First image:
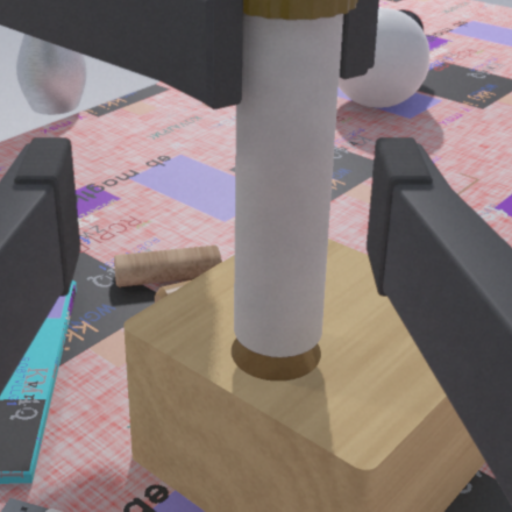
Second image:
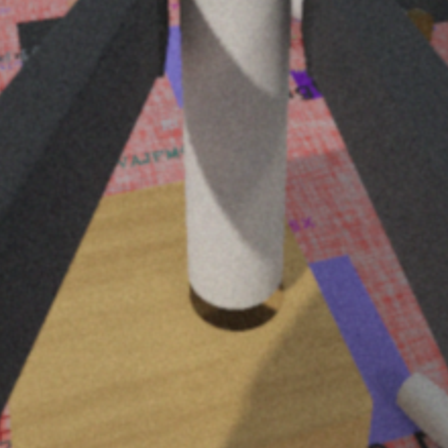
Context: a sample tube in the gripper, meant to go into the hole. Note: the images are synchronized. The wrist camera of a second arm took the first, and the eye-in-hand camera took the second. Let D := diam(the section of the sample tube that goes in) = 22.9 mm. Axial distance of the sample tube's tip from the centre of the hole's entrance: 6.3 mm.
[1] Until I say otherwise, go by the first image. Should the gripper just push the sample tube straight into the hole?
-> Yes. It's lined up and straight, so slide it straight in.
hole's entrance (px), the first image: (275, 351)
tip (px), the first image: (277, 331)
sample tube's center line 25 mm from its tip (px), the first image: (280, 249)
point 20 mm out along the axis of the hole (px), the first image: (278, 288)
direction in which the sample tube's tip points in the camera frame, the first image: [0.00, 0.89, 0.45]
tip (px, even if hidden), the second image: (235, 272)
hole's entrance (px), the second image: (236, 291)
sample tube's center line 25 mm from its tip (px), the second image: (235, 195)
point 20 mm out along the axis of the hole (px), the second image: (237, 231)
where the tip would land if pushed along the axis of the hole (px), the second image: (235, 290)
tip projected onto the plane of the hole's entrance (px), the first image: (277, 351)
